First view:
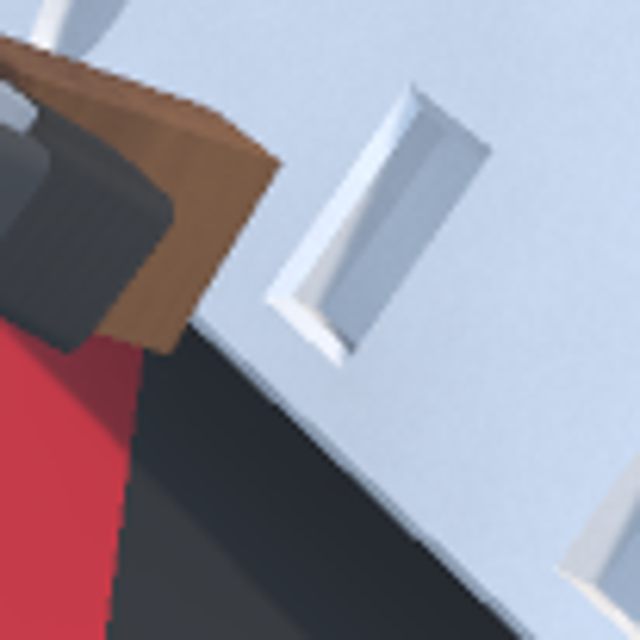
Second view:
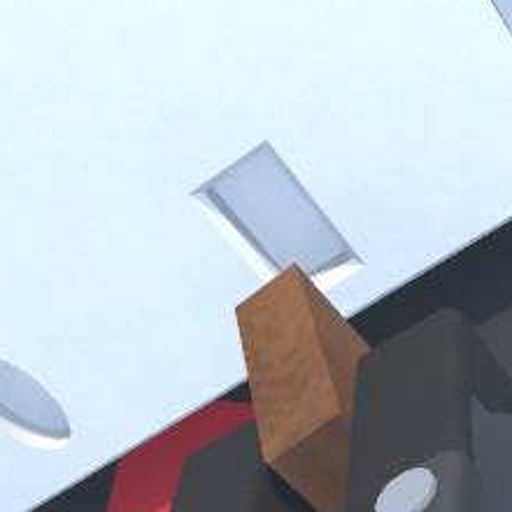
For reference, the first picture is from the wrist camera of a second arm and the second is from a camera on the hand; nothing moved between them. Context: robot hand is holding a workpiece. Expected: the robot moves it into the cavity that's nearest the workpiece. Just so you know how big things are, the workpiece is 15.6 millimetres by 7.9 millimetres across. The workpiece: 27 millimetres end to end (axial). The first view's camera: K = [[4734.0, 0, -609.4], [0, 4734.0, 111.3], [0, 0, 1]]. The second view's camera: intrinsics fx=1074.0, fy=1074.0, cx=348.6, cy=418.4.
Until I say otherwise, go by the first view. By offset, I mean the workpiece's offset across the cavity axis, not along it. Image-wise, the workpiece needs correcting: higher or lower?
Higher
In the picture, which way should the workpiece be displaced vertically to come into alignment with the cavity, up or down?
Up
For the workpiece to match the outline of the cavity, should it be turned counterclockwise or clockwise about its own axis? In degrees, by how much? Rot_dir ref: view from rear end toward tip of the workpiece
0°
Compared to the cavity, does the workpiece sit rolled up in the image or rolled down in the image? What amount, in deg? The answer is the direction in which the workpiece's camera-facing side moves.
0°
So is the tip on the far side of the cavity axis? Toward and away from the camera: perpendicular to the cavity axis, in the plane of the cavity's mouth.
Yes
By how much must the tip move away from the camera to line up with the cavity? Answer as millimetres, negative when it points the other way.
-1.0
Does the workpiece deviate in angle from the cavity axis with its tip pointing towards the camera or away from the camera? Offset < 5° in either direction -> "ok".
Away
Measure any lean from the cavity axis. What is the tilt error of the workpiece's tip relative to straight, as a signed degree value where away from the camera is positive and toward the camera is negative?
+8°
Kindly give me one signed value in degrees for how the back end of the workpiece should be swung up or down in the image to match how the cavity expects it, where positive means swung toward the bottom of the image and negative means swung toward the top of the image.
-6°
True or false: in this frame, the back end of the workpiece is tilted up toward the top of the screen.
False
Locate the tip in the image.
(193, 231)
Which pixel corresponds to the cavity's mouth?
(376, 225)
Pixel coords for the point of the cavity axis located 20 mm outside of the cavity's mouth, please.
(180, 124)
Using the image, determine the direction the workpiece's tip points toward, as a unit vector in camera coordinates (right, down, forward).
[0.75, 0.22, 0.62]
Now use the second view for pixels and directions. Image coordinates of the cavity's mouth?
(278, 230)
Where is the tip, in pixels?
(309, 333)
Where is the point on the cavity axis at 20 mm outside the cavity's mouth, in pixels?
(269, 324)
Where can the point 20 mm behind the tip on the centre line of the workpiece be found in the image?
(342, 443)
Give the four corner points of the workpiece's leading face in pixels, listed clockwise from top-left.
(234, 306), (294, 261), (380, 359), (323, 399)
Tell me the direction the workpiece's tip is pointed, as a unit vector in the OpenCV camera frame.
[-0.18, -0.57, 0.80]
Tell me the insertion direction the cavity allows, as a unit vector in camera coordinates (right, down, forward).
[-0.01, -0.60, 0.80]
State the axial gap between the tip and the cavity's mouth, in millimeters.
13.7 mm
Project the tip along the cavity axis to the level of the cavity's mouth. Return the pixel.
(312, 269)
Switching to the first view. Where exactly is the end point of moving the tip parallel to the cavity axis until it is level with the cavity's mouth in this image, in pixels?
(327, 298)
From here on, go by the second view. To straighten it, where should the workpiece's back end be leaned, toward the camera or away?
It should be leaned away from the camera.
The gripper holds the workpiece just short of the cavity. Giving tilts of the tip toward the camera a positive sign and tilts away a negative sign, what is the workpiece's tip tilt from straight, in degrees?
-3°
